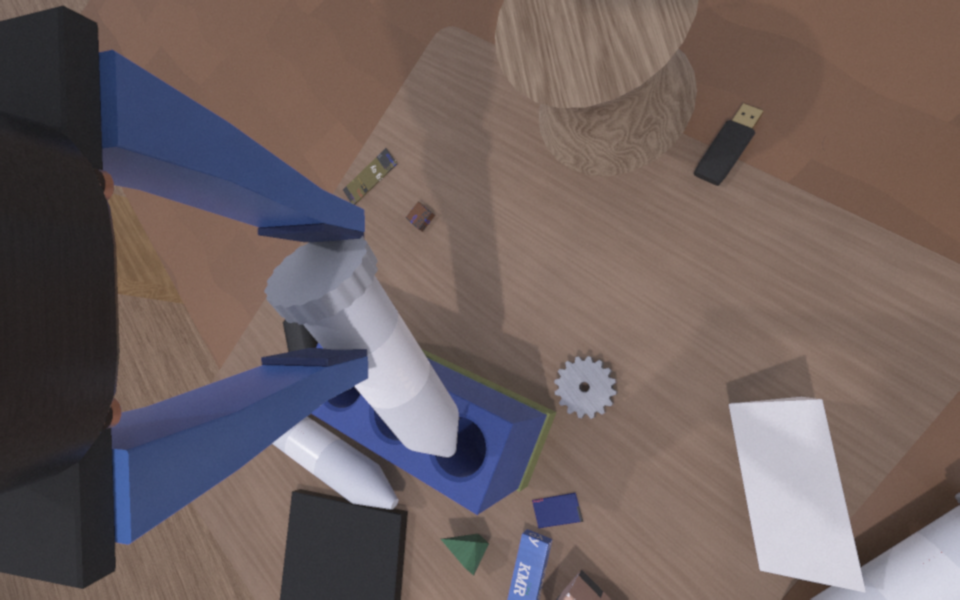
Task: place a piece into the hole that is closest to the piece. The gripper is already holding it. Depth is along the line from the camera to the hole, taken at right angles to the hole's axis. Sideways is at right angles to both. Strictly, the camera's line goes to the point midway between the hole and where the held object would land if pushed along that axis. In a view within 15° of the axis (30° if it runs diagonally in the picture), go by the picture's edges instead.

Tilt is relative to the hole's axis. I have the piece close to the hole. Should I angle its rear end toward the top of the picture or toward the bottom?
Bottom

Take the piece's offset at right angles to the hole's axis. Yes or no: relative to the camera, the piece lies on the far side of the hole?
Yes

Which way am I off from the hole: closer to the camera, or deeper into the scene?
Deeper into the scene.
